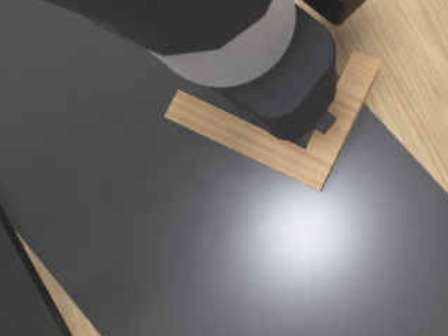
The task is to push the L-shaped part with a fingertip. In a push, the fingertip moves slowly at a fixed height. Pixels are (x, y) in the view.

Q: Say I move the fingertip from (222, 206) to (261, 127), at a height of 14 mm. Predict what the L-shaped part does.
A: It slides, and turns clockwise by about 15° (seen from above).
